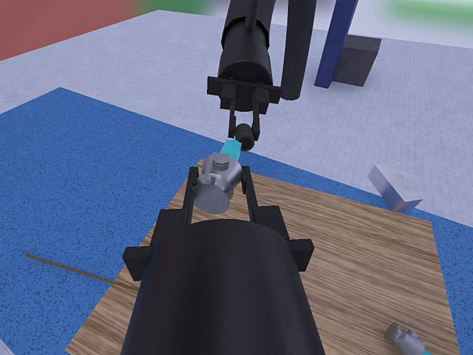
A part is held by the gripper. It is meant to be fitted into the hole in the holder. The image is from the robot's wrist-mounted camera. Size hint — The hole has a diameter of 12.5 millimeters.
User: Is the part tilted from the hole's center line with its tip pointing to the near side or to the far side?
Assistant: Far side
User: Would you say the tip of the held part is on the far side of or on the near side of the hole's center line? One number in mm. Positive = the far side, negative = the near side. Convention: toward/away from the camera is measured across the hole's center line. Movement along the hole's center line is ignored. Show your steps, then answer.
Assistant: Tip at [234, 145], hole at [245, 143]
Gap along the axis ≈ 2.8 mm
Pushed straight in, it lands at [234, 143]
Its miss has a component of 1.8 px to the near side
Scale that way ≈ 0.94 px/mm
Offset = 1.8 / 0.94 = 1.9 mm
So: -1.9
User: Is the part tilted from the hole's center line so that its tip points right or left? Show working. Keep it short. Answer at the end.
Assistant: Tip at [234, 145]
50 mm back along its center line: [218, 180]
If it were straight, that would be at [239, 182]
The difference has a component of 20.4 px left
At about 1.38 px/mm, that's 20.4 / 1.38 = 14.8 mm
Its rear end leans asin(14.8 / 50) = 17° that way, so its tip points right
So: Right
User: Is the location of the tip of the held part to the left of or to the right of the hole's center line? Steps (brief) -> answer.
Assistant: Tip at [234, 145], hole at [245, 143]
Gap along the axis ≈ 2.8 mm
Pushed straight in, it lands at [234, 143]
Its miss has a component of 10.6 px left
Scale that way ≈ 1.1 px/mm
Offset = 10.6 / 1.1 = 9.6 mm
So: Left
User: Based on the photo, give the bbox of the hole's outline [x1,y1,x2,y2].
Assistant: [238, 137, 252, 149]
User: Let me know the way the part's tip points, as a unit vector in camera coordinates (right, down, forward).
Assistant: [0.23, -0.62, 0.75]
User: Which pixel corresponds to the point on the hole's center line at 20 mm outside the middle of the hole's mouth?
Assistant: [247, 156]
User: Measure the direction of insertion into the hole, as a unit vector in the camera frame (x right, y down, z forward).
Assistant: [-0.07, -0.66, 0.75]
